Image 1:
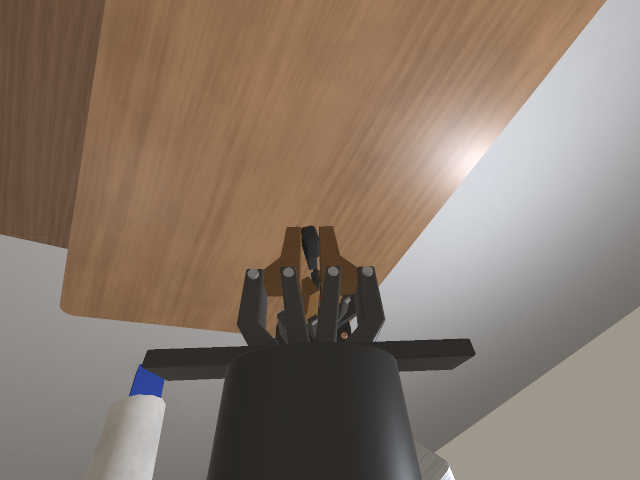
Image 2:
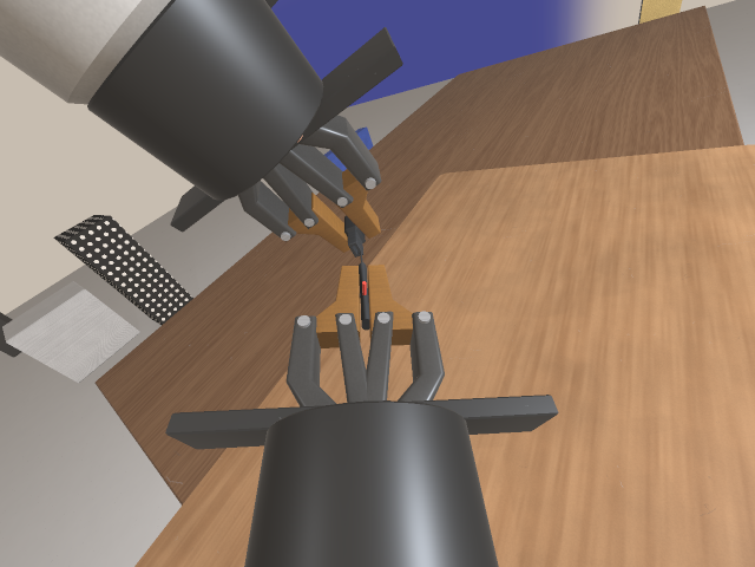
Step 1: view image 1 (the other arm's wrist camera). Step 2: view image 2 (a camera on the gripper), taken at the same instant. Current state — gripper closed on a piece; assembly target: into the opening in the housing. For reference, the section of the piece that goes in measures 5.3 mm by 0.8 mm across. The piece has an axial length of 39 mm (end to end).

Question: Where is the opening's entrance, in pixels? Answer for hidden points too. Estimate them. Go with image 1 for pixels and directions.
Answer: [311, 263]

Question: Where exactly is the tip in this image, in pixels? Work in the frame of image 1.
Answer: [315, 268]

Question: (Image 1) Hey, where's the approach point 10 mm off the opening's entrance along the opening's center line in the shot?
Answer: [311, 274]

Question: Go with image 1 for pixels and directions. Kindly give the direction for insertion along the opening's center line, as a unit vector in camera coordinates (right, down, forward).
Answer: [-0.01, -0.73, -0.69]

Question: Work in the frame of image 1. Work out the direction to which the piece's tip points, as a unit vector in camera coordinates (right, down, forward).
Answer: [0.01, -0.70, -0.72]

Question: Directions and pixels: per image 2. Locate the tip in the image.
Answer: [361, 256]

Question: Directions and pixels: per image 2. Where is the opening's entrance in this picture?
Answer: [355, 250]

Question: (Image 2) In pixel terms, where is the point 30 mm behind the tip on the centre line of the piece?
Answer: [365, 306]

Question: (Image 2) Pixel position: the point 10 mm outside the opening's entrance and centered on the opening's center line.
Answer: [356, 264]

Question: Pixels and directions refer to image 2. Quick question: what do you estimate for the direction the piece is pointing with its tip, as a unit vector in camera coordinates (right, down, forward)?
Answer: [-0.09, -0.76, 0.64]

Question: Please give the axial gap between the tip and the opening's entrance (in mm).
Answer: 5.1 mm

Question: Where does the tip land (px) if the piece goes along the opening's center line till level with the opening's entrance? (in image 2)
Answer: [360, 249]

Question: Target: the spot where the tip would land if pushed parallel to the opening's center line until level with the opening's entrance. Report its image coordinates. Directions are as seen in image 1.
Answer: [315, 262]

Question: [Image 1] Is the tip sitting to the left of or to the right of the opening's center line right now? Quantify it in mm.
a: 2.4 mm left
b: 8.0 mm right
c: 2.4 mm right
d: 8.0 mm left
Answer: c

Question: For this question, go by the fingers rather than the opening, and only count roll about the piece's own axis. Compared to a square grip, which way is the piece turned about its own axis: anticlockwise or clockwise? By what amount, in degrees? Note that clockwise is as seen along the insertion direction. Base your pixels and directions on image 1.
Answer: Can't tell exactly from this view: probably between 20.0° clockwise and 10.0° anticlockwise. A closer look or another angle would help.

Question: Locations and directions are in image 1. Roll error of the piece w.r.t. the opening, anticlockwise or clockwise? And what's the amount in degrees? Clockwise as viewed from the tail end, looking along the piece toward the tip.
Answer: Unclear from this view: probably between 40.0° clockwise and 10.0° clockwise. A closer look or another angle would help.
